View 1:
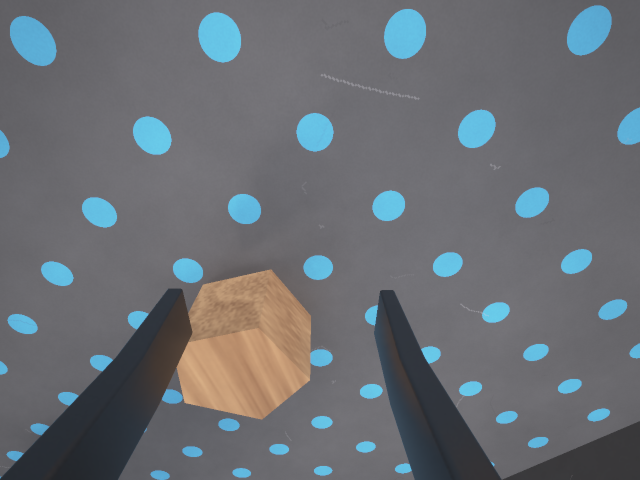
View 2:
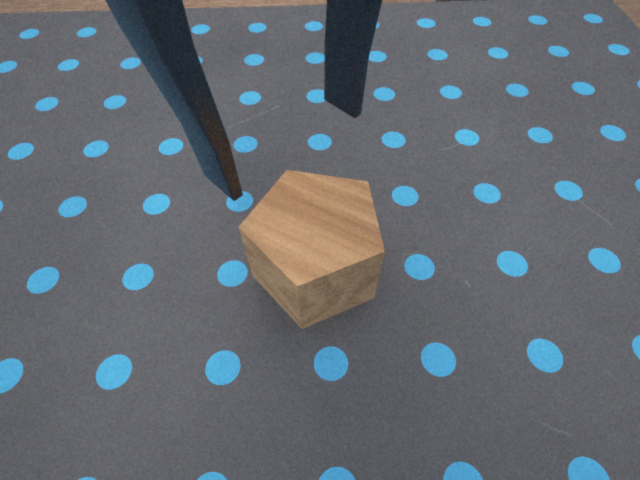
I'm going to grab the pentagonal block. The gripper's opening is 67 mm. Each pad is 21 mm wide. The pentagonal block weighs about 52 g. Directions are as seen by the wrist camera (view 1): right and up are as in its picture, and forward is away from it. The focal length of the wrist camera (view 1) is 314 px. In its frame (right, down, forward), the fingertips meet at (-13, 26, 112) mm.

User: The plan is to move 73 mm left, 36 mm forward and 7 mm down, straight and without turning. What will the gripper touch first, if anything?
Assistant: The pentagonal block

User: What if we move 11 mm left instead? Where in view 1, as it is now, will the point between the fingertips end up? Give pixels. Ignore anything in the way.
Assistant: (252, 312)
